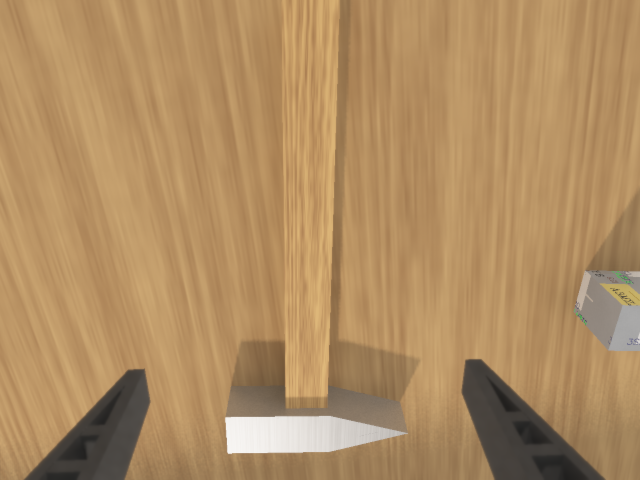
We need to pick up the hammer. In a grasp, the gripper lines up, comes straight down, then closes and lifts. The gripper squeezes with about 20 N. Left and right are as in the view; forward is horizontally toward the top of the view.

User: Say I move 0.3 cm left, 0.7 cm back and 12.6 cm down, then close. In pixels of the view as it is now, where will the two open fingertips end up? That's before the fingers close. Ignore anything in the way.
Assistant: [211, 226] and [383, 222]

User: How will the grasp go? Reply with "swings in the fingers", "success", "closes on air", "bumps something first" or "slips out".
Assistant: closes on air

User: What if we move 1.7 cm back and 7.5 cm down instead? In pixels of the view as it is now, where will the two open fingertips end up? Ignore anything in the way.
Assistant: [201, 298] and [406, 293]

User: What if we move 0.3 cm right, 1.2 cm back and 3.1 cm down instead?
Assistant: [187, 351] and [443, 344]

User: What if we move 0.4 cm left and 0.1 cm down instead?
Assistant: [134, 382] and [447, 372]
